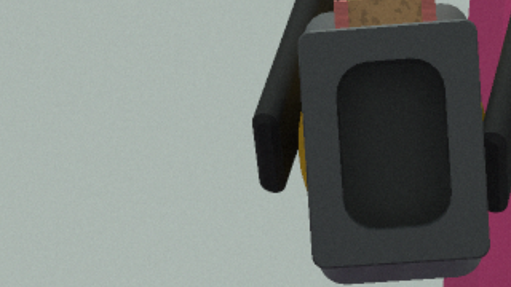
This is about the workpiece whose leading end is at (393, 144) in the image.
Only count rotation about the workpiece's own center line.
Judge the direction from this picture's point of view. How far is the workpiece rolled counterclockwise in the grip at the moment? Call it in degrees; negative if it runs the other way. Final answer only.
+9
